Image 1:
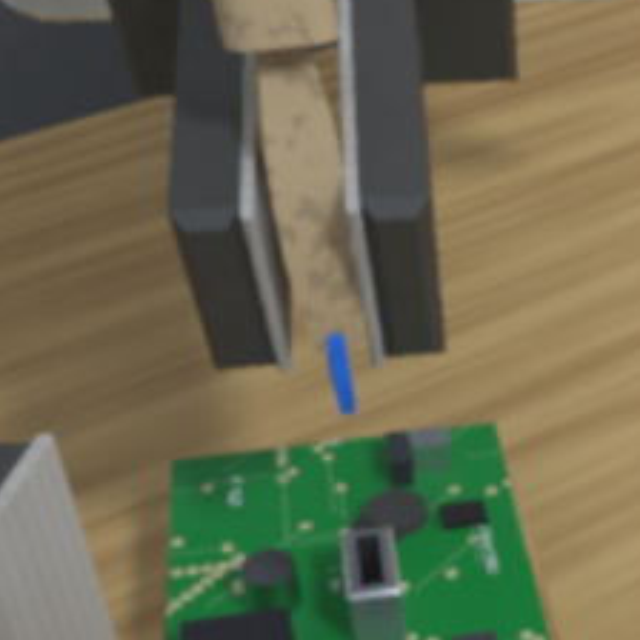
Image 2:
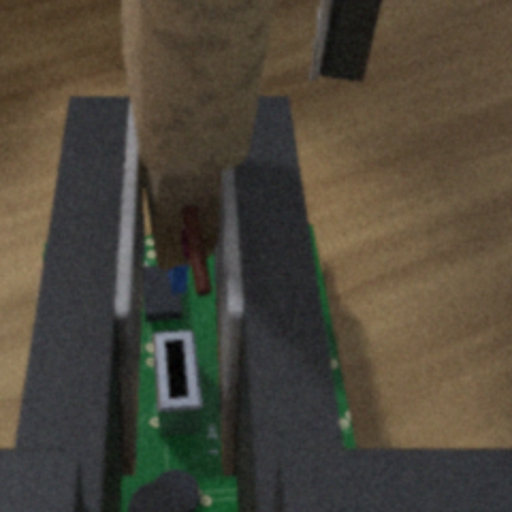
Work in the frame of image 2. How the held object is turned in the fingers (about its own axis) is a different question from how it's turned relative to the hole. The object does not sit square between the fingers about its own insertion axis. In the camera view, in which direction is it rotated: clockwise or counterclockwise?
Counterclockwise
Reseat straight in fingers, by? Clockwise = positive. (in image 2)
+8.8°
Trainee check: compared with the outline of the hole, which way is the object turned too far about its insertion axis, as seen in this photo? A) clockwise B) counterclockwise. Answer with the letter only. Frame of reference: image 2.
B
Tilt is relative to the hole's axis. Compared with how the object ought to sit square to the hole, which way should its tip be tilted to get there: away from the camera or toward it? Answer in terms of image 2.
Toward it
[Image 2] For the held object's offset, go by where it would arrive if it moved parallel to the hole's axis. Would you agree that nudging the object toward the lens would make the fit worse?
No
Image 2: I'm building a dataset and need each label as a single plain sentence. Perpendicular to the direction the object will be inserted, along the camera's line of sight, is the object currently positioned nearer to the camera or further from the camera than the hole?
It is positioned further from the camera.
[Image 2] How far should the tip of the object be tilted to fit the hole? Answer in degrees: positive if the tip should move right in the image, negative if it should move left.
+2.1°
